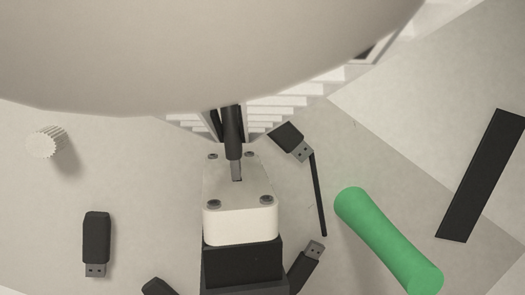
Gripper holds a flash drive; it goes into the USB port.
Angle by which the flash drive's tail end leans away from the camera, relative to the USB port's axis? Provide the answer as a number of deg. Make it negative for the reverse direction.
-4.8

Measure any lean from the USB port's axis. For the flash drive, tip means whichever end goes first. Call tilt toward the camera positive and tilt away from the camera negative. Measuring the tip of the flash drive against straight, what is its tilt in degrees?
-4.8°

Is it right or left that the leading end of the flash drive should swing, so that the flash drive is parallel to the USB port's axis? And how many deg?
Left, 3.3 degrees

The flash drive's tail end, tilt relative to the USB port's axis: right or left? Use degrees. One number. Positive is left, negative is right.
+3.3

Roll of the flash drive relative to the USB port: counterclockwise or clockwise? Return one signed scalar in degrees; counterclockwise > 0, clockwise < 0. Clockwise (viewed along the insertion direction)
-7.5

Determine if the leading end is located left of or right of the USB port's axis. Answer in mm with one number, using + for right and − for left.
+0.2

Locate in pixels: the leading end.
[236, 175]

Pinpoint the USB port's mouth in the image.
[236, 176]

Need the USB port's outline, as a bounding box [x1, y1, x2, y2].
[231, 172, 242, 181]

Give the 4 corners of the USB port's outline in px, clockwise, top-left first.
[231, 172], [240, 172], [242, 181], [232, 181]

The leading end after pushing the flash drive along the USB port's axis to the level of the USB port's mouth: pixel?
[236, 179]
